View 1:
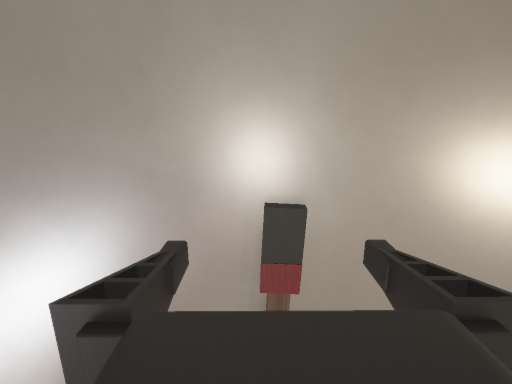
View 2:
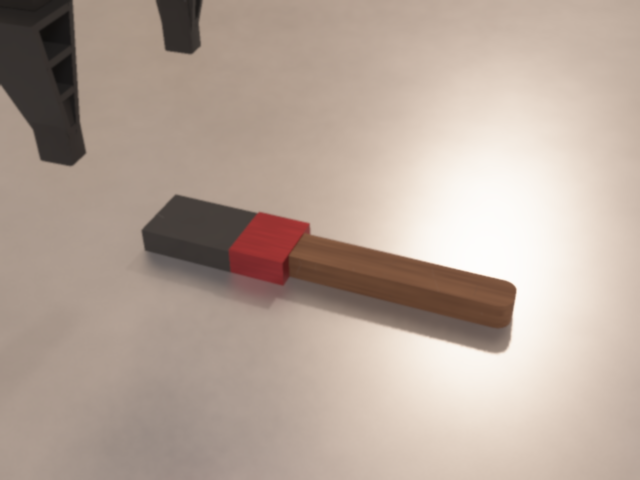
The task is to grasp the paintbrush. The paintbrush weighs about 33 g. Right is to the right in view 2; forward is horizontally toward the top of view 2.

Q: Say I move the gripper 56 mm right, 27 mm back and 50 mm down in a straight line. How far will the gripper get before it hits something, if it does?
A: All the way
